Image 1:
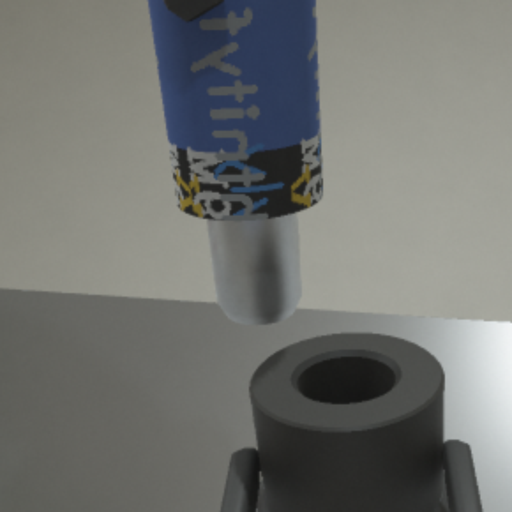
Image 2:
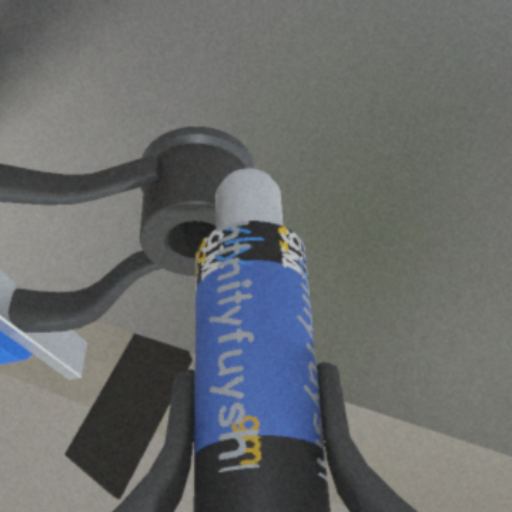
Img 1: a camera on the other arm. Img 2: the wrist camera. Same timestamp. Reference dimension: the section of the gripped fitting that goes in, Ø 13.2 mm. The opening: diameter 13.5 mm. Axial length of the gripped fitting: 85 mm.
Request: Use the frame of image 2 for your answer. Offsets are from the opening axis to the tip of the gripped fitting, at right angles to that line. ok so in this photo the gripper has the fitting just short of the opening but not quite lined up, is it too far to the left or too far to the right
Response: too far to the right
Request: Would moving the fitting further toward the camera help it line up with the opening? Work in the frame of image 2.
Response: No
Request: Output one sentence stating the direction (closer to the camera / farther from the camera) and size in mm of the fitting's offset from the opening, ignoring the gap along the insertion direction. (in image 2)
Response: The fitting is 19 mm closer to the camera.
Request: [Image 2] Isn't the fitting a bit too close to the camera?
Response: Yes
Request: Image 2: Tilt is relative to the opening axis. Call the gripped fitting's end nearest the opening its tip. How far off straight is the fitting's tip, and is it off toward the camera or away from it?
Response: 2°, toward the camera
